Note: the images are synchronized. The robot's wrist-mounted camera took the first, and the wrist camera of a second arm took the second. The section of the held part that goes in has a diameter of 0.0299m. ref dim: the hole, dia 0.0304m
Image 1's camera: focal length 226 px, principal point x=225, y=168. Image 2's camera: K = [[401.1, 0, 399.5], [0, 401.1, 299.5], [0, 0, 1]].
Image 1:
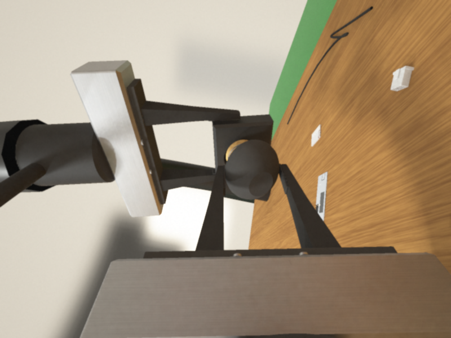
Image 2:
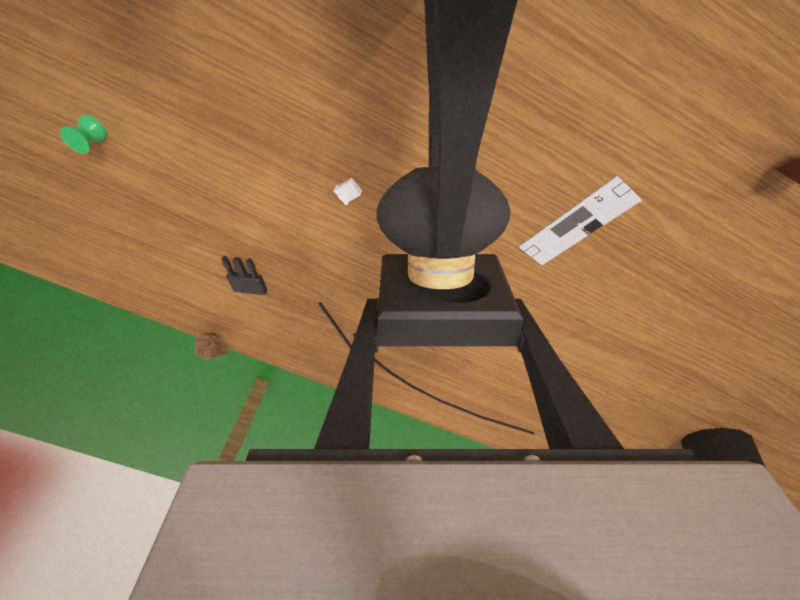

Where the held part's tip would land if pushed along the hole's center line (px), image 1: x=240, y=151
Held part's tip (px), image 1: x=240, y=153
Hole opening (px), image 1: x=240, y=157
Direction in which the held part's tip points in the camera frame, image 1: [-0.29, -0.58, 0.77]
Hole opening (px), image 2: x=456, y=282
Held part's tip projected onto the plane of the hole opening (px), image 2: x=440, y=282
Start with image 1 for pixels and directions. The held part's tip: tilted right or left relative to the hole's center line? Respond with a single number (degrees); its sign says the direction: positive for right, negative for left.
-11.2
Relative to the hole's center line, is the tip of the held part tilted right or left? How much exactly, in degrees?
Left, 11.2°
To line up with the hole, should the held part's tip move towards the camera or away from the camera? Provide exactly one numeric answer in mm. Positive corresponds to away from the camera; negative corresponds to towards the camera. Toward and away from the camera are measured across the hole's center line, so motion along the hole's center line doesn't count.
8
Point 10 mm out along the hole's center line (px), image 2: x=458, y=264
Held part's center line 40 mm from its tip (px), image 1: x=257, y=178
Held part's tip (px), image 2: x=440, y=277
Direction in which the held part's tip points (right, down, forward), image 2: [0.01, 0.92, 0.40]
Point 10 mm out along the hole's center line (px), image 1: x=241, y=163
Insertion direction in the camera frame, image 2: [0.00, 0.82, 0.57]
